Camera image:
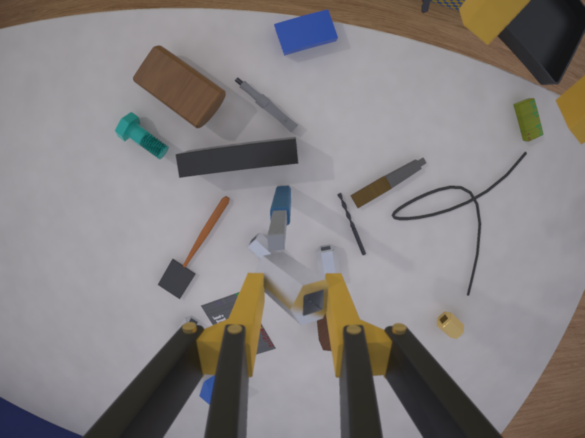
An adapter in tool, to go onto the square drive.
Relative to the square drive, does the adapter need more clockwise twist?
No.
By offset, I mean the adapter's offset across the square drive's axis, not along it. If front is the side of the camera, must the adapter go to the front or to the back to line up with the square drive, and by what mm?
To the front, 2.7 mm.
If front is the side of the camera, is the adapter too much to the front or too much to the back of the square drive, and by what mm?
Too much to the back, 2.7 mm.
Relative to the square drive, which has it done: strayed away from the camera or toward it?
away
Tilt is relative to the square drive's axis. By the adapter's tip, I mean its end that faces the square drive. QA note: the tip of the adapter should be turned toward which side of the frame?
Right
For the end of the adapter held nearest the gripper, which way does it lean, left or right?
right
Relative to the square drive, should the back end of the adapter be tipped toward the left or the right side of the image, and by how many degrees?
Toward the left side, 31 degrees
